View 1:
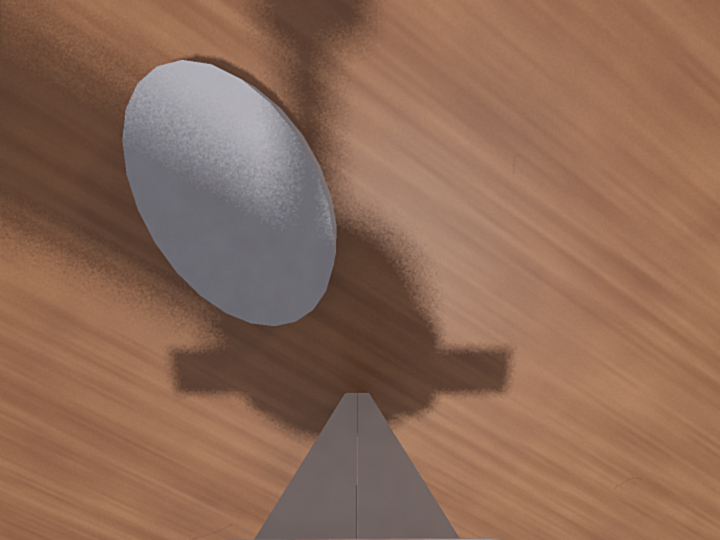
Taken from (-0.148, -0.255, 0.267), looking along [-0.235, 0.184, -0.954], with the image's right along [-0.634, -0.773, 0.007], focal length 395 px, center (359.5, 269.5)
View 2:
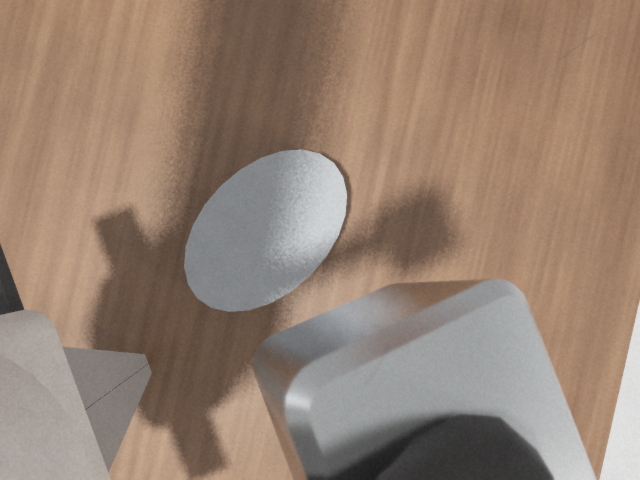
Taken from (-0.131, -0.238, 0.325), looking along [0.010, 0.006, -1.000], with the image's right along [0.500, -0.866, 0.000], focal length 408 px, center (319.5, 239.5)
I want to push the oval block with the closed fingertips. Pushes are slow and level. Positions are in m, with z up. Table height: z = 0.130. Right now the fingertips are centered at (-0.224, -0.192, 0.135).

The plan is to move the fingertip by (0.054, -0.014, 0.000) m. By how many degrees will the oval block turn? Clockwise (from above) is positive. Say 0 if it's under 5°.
0

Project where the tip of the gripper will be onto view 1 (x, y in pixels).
(290, 288)

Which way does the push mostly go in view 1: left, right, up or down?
up

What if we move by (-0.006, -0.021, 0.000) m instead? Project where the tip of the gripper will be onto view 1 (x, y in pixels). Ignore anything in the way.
(409, 389)

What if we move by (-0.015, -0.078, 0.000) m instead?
(546, 321)

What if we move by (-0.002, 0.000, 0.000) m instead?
(360, 413)

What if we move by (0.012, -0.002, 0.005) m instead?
(340, 393)
